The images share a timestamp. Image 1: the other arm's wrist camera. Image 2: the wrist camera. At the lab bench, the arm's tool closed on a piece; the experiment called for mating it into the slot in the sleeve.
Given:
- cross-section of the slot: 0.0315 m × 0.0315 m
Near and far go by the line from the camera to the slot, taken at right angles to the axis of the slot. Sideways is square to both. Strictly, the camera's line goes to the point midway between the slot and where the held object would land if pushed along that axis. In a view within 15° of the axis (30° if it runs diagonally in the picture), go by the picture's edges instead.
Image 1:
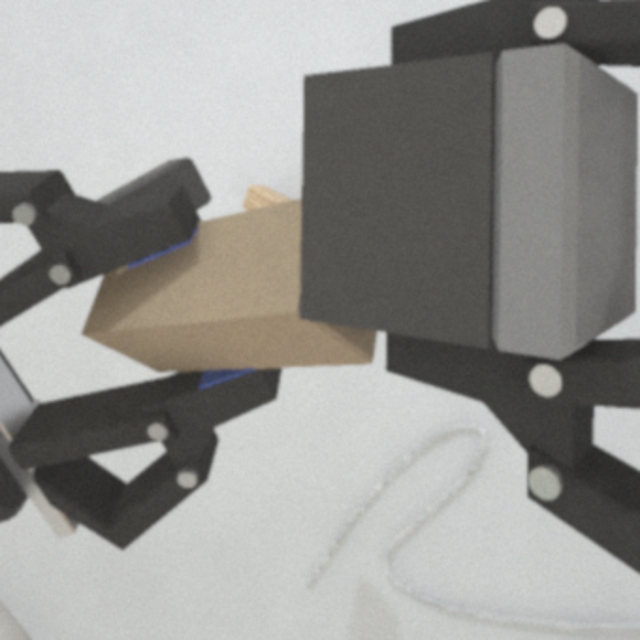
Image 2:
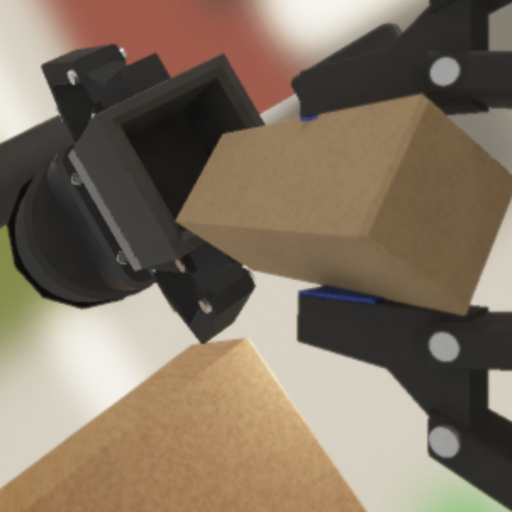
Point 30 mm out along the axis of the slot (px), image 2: (252, 115)
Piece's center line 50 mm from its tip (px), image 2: (371, 205)
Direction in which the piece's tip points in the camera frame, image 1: [0.77, -0.19, -0.61]
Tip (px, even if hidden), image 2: (236, 202)
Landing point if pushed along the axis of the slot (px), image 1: (365, 280)
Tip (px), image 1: (350, 279)

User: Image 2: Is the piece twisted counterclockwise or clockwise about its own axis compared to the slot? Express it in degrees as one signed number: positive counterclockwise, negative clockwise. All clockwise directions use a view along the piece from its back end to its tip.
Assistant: 31

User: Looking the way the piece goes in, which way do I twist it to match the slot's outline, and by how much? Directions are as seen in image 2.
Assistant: Clockwise, 31°
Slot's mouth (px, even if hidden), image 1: (363, 197)
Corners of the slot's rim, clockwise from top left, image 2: (121, 123), (219, 74), (277, 174), (184, 231)
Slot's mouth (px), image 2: (202, 149)
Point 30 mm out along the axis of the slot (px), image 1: (247, 195)

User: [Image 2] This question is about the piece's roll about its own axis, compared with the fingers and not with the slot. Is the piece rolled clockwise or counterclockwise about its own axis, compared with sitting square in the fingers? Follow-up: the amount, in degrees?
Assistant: Clockwise, 30°

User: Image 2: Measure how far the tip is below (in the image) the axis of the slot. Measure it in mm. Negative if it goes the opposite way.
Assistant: 16.1
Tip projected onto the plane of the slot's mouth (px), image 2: (231, 205)
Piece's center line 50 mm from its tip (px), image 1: (180, 301)

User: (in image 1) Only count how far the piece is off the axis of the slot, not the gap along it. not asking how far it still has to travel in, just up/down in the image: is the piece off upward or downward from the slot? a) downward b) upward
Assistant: a

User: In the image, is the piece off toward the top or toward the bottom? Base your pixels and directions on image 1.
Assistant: Bottom

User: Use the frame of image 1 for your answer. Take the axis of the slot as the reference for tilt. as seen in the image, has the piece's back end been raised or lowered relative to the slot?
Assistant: it's been lowered.

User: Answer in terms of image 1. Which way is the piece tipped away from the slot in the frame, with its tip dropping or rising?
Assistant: rising
